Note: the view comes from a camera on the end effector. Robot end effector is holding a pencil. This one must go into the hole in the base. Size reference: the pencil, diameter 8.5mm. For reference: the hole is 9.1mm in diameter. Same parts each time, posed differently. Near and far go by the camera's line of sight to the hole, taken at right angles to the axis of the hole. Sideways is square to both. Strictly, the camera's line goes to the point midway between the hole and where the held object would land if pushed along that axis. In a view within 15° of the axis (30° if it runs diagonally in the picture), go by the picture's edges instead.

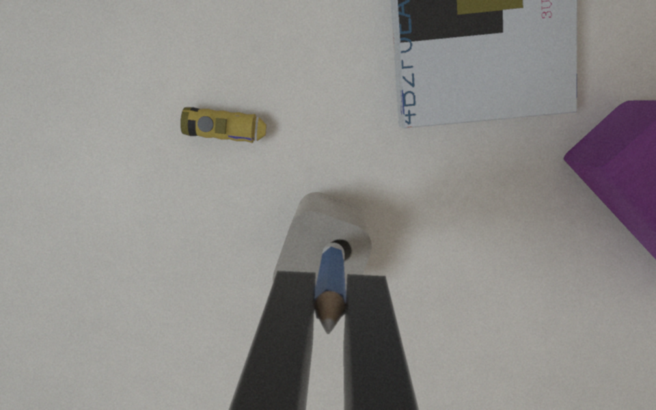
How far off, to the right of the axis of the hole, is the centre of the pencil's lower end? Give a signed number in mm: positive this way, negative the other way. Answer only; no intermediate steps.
-2.5

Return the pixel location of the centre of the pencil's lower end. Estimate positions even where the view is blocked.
(333, 253)

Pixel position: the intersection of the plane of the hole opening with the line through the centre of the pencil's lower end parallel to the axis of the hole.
(333, 252)

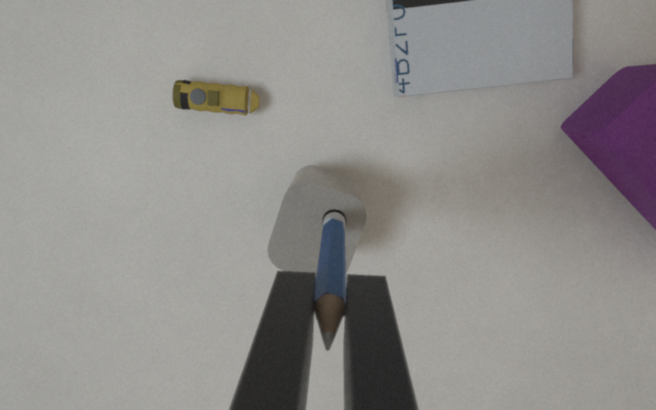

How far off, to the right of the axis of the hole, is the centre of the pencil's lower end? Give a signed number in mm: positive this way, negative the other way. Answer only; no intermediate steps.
0.0

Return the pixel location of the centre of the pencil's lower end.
(334, 222)

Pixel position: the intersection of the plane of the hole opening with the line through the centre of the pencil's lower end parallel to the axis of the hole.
(334, 221)

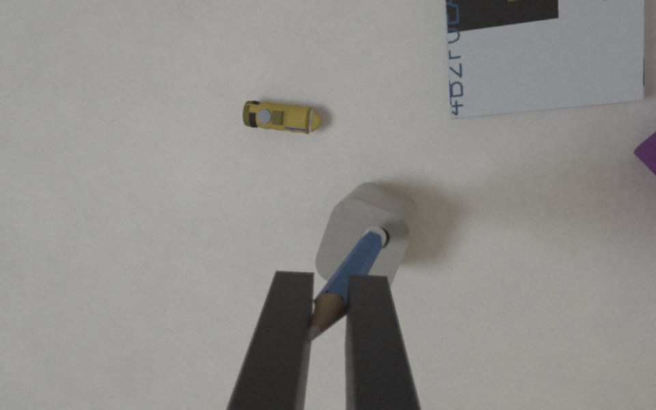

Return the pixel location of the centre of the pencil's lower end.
(375, 236)

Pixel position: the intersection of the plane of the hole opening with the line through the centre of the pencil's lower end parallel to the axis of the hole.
(378, 231)

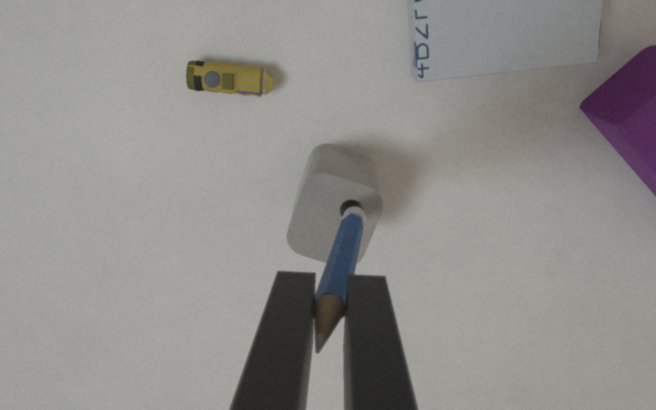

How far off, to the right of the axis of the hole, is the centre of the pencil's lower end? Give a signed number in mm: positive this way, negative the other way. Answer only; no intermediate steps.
1.1

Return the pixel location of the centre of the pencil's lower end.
(354, 216)

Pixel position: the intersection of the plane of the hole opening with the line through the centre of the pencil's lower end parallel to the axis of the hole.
(354, 208)

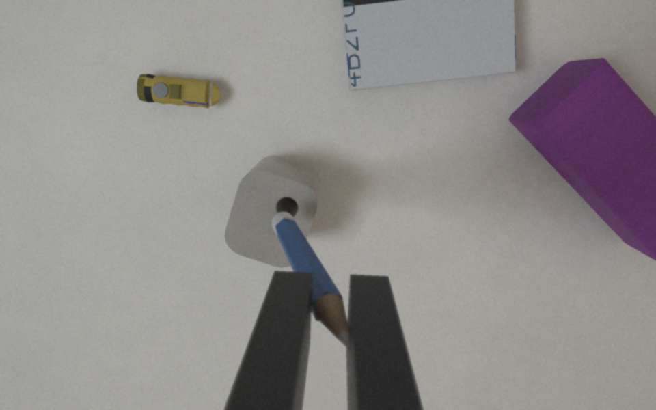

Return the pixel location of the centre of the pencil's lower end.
(282, 221)

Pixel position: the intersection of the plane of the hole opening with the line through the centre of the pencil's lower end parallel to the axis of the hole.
(286, 211)

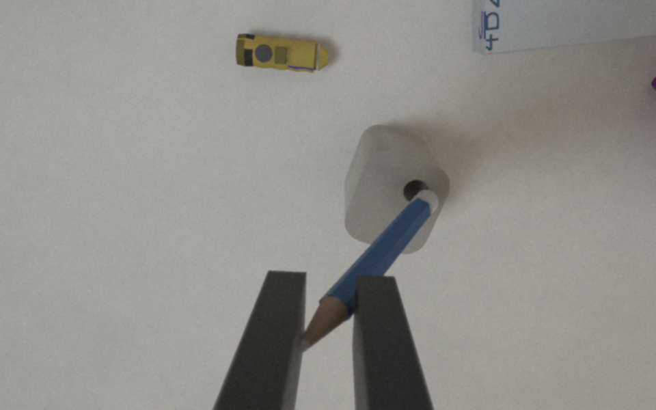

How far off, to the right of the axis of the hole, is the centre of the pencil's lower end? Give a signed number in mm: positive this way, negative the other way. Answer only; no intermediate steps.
2.9

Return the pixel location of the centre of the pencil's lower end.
(427, 199)

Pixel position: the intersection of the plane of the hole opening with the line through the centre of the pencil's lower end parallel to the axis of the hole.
(425, 195)

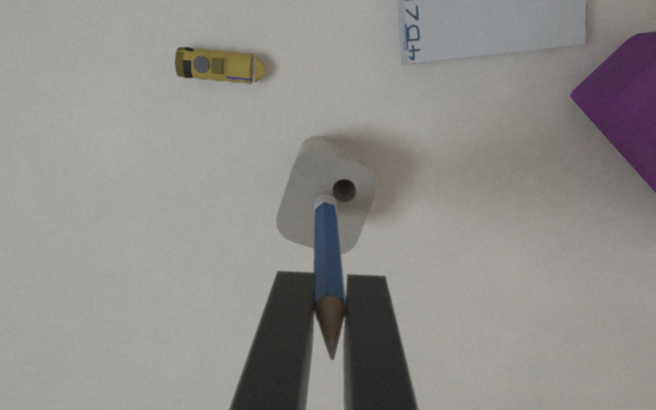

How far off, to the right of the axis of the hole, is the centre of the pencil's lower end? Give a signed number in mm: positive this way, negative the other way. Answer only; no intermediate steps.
-7.1

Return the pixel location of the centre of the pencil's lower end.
(325, 204)

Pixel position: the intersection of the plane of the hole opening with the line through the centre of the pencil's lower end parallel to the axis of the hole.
(325, 203)

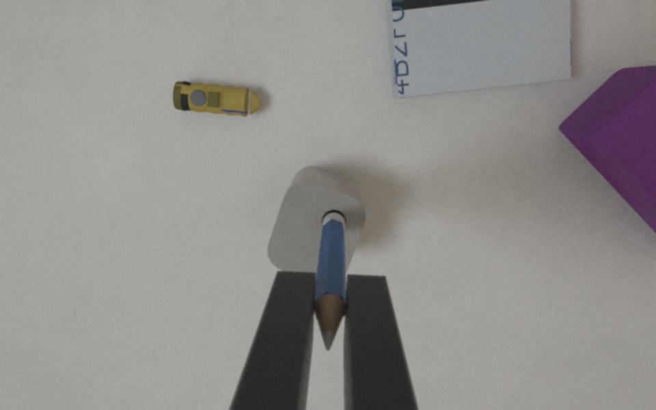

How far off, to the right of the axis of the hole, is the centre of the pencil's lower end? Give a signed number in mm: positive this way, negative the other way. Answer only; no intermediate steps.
0.0

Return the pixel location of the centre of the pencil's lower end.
(333, 222)

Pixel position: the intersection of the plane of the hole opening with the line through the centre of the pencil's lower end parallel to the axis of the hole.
(333, 221)
